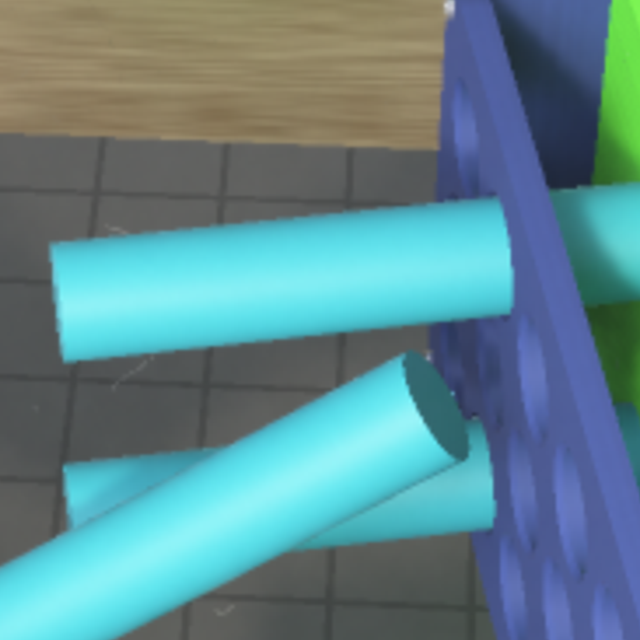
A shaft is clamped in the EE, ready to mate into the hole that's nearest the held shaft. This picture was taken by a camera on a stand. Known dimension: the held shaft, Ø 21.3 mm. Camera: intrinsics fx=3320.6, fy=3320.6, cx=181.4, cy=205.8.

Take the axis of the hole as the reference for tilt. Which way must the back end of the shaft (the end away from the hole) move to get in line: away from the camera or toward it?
Toward it
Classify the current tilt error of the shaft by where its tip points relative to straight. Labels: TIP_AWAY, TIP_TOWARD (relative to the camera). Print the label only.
TIP_TOWARD
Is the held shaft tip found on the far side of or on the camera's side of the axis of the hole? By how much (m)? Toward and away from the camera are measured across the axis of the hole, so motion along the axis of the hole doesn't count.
Hard to tell from this view: probably between 0.003 m to the camera's side and 0.011 m to the far side. I'd look again from closer, or from another side.
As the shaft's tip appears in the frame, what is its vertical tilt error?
Tip tilted up
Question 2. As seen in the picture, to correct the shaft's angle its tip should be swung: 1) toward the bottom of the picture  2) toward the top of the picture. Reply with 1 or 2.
1
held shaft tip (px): (436, 405)
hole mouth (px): (533, 379)
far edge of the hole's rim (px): (521, 380)
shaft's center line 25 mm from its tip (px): (316, 467)
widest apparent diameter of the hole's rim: 125 px
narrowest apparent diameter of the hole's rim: 23 px
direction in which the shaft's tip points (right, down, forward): [0.82, -0.46, -0.35]
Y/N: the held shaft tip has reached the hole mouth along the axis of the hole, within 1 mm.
no
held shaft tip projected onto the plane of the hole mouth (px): (531, 395)
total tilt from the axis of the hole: 34°
